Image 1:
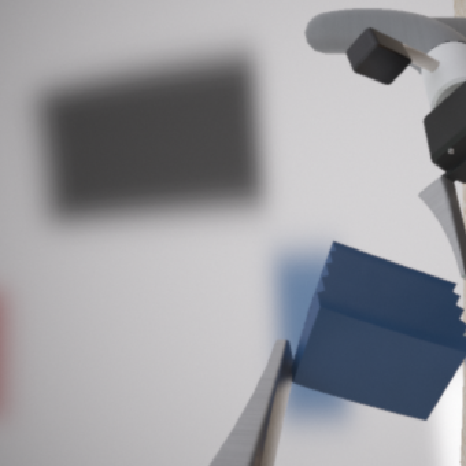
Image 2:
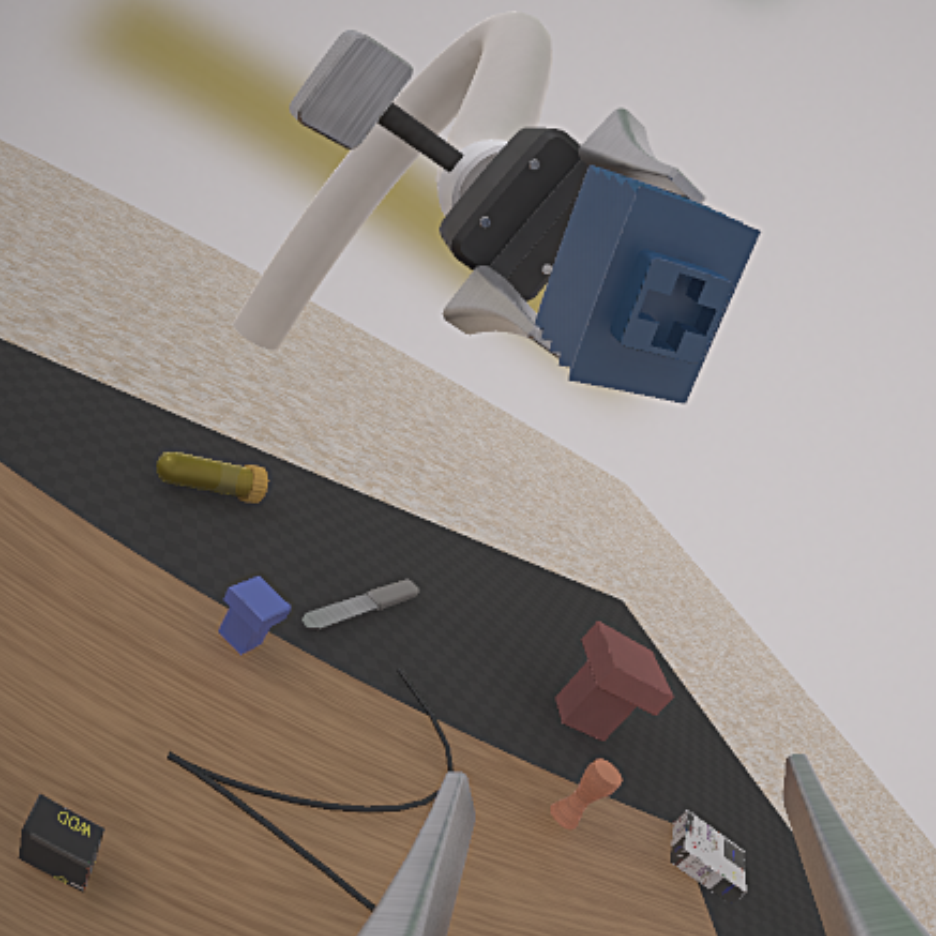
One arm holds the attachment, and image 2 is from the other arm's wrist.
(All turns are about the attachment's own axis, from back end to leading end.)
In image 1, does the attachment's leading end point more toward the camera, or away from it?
Away
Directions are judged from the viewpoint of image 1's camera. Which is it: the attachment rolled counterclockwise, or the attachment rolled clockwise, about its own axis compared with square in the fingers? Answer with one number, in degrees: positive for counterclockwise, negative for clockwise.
-23
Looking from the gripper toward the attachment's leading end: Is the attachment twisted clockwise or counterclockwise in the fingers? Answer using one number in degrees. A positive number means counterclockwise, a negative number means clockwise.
-23
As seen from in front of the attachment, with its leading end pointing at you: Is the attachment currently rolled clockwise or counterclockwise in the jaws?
Counterclockwise
